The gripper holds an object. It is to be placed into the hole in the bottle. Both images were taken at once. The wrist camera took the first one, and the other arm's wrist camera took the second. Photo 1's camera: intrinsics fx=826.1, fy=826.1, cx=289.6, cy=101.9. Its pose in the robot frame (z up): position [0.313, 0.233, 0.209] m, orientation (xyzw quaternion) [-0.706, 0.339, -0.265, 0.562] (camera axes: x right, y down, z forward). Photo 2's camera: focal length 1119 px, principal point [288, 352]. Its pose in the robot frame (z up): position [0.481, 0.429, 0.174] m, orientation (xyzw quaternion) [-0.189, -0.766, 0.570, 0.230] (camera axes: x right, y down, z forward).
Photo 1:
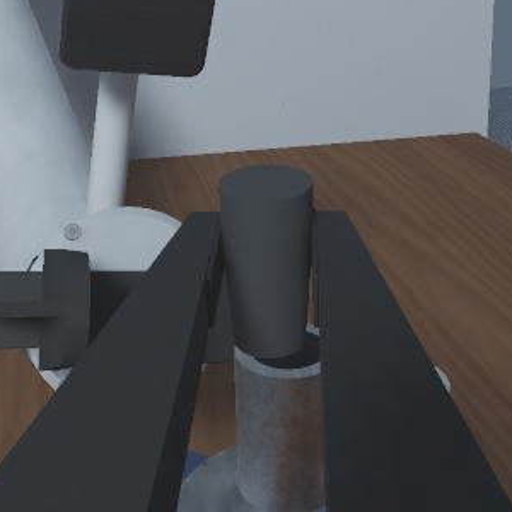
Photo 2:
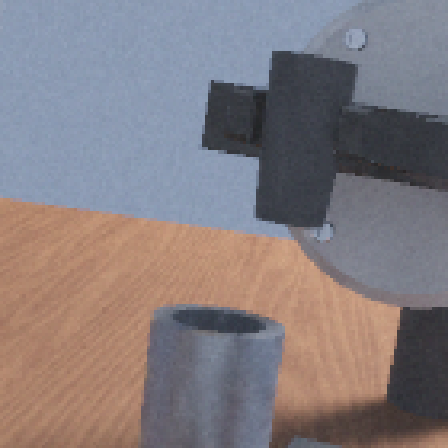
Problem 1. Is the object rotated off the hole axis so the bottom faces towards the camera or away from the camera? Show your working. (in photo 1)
If it were straight, the object would be seen about 61° from end-on
It's seen about 57° from end-on
Its top leans 61 - 57 = 4° towards the camera, so its bottom points away from the camera
So: Away
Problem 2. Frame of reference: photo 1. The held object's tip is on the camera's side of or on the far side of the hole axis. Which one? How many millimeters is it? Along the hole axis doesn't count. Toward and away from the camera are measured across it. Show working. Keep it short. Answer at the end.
Photo 1: bottom at [269, 337], hole at [288, 348]
Photo 2: bottom at [288, 223], hole at [219, 320]
Let g be the gap along the axis, d the offset away from photo 1's camera, and s the offset to the right in photo 1
s ≈ -2.8 mm
In photo 1 it looks 1.5 mm out along the axis: 0.87 g + 0.5 d + 0.01 s = 1.5
In photo 2 it looks 14.9 mm out along the axis: 0.97 g - 0.21 d + 0.07 s = 14.9
Solving: g = 11.8 mm, d = -17.4 mm
So: Camera's side, 17.4 mm
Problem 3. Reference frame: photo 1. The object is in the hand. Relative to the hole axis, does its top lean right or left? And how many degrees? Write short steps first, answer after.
Bottom at [269, 337]
20 mm back along its center line: [266, 201]
If it were straight, that would be at [267, 198]
The difference has a component of 1.4 px left
At about 7.7 px/mm, that's 1.4 / 7.7 = 0.2 mm
Its top leans asin(0.2 / 20) = 1° that way, so its bottom points right
So: Left, 1 degree
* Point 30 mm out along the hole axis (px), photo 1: [287, 169]
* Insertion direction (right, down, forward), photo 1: [0.01, 0.97, 0.23]
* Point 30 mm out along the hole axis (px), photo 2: [248, 85]
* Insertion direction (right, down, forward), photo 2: [-0.14, 0.96, 0.24]
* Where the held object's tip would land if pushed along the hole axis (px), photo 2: [277, 303]
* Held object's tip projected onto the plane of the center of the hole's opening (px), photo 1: [270, 413]
